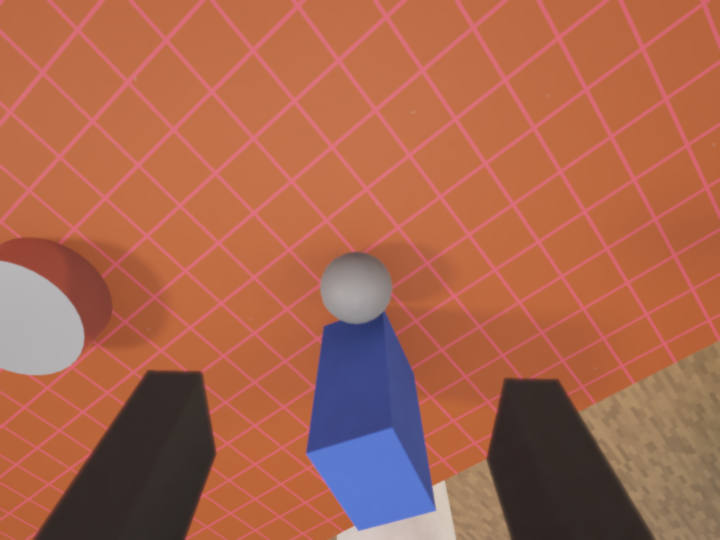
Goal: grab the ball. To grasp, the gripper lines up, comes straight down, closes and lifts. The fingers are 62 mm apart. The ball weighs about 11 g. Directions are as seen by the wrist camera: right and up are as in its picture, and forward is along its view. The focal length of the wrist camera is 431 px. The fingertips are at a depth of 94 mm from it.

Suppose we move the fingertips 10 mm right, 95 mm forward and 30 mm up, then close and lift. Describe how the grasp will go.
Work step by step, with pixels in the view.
Open fingertips: (307, 272) and (449, 275)
Their height above the table: 18 mm
Way in: clear.
The fingers overlap it by 14 mm from their tips.
Width at the pads: 31 mm
Once gripped, the pads press on it about 10° from head-on.
Weight: about 11 g
Center of mass: (356, 287), 6 mm horizontally from the middle of where it's gripped
The pads can hold that.
Answer: It's held firmly, and lifts cleanly.

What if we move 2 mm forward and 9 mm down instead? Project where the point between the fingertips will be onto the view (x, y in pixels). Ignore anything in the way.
(352, 454)

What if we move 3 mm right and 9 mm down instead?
(368, 457)

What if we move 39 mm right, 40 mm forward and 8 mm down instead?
(479, 399)
